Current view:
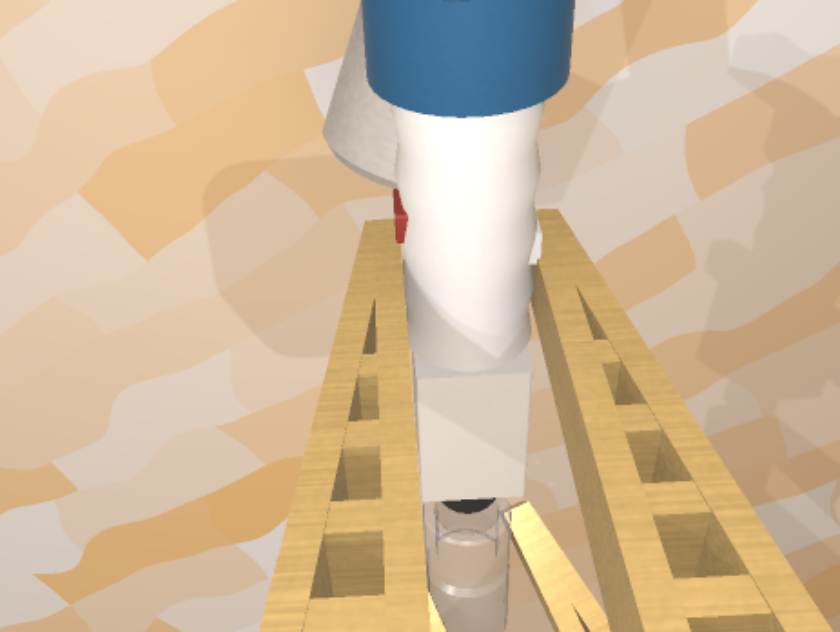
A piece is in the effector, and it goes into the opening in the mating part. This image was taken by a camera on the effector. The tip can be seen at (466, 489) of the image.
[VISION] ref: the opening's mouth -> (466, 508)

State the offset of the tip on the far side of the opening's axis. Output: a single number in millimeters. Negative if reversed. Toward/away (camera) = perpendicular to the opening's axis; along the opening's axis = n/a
0.0

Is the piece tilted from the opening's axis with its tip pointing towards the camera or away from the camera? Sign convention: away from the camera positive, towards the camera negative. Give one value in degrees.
4

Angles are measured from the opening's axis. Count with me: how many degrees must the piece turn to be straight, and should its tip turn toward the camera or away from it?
4 degrees, toward the camera.

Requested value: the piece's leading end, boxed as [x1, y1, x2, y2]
[436, 466, 496, 513]

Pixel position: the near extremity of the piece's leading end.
(466, 513)

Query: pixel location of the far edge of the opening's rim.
(466, 485)

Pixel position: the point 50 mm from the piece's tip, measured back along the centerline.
(467, 148)

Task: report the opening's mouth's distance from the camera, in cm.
12.3 cm

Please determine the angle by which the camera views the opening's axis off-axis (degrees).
43 degrees

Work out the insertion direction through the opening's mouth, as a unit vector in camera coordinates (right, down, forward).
[0.06, 0.83, 0.55]

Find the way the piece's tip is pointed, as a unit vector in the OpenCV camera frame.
[0.06, 0.79, 0.61]

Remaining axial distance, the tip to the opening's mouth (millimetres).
3.6 mm

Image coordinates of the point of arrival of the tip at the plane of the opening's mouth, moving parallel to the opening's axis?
(466, 508)
